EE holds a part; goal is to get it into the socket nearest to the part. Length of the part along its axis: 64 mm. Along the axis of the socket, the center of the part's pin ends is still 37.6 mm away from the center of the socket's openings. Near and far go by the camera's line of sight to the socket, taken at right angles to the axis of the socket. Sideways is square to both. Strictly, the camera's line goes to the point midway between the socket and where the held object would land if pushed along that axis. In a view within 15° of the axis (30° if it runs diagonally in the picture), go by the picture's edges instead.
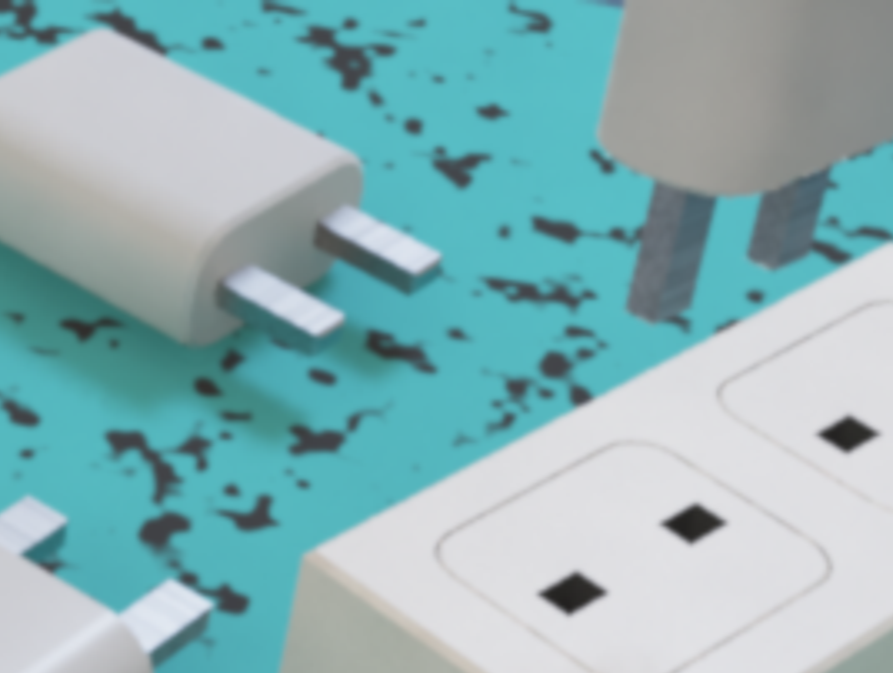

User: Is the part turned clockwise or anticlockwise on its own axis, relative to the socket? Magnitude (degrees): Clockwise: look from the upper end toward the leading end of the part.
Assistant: anticlockwise, 1 degree
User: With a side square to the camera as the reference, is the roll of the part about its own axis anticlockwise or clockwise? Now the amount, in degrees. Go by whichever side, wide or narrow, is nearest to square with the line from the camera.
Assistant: clockwise, 29 degrees
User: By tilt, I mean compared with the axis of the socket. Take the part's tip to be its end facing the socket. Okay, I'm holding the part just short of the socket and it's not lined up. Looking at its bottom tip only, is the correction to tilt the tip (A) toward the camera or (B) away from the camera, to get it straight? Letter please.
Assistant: B
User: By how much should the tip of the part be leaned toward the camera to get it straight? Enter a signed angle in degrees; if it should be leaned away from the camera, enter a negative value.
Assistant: -7°
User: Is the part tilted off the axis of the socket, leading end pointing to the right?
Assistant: yes
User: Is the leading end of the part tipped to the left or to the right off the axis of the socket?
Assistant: right
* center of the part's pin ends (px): (717, 286)
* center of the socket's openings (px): (634, 557)
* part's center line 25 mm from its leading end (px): (772, 65)
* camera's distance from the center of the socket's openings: 36.1 cm
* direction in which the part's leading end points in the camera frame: [-0.06, 0.81, 0.59]
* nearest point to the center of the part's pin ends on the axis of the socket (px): (715, 285)
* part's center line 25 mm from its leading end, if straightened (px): (779, 79)
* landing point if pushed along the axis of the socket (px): (636, 559)
